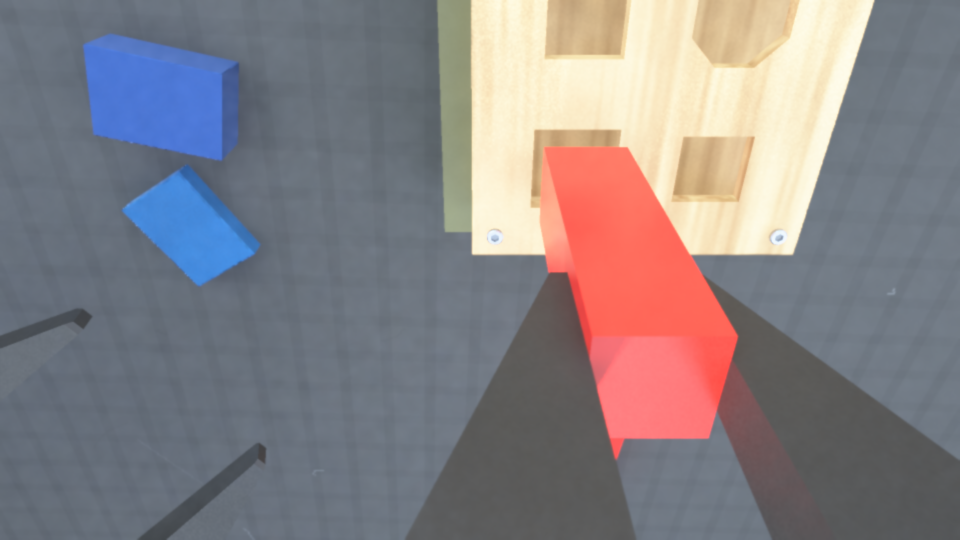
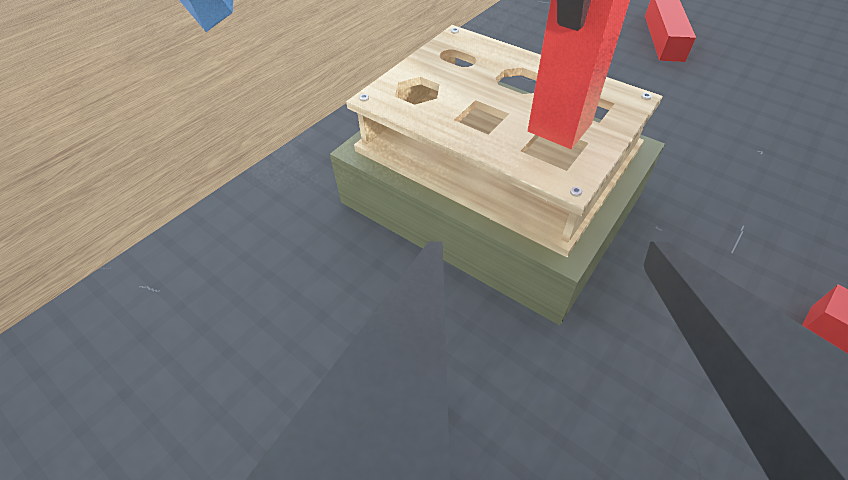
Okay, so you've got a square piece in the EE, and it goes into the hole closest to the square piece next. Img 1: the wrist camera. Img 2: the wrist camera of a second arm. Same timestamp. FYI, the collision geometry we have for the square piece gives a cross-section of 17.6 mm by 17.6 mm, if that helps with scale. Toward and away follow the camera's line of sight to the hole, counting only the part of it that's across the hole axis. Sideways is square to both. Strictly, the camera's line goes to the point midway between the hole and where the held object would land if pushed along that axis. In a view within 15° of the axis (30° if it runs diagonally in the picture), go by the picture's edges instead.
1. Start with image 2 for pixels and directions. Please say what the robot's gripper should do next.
It's lined up and straight, so push it straight in.
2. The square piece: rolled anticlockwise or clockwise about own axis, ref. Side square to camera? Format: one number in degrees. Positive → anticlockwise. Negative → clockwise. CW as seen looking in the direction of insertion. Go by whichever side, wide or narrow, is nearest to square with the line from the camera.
-18
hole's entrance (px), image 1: (574, 170)
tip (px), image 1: (581, 185)
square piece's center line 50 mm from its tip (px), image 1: (630, 324)
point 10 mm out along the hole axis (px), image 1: (580, 188)
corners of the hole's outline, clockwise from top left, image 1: (534, 129), (621, 129), (611, 208), (530, 208)
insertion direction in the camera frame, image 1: [0.00, -0.54, 0.84]
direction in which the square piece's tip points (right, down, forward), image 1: [0.00, -0.54, 0.84]
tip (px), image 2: (559, 127)
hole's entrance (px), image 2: (554, 147)
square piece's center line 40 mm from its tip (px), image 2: (586, 20)
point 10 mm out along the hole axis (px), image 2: (559, 125)
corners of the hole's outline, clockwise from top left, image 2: (543, 125), (588, 142), (566, 171), (520, 151)
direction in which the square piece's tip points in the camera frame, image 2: [0.01, 0.62, 0.78]
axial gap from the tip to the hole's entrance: 8.7 mm
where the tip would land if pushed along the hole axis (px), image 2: (555, 146)
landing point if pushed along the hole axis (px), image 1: (576, 169)
